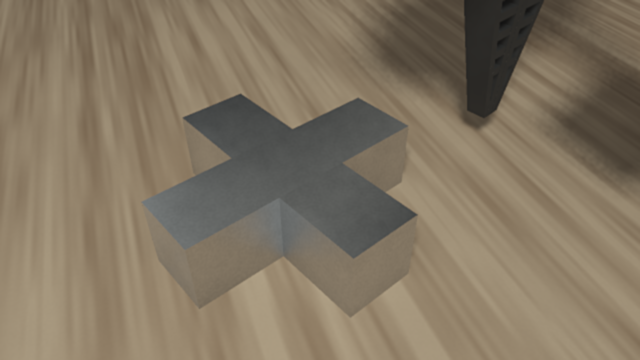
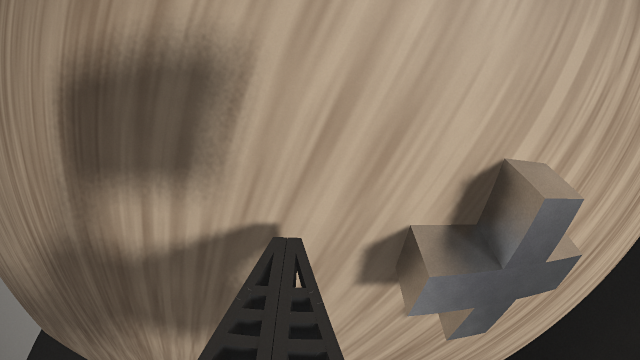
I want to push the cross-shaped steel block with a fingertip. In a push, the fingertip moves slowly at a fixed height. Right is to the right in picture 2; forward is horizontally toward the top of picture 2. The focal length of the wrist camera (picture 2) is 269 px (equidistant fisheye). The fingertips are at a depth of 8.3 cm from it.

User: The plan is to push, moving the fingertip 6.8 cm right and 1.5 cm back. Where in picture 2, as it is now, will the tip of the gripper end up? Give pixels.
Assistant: (469, 265)

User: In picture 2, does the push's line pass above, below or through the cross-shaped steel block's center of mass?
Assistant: Through it

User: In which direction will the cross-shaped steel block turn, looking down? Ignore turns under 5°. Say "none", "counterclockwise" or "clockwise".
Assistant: none
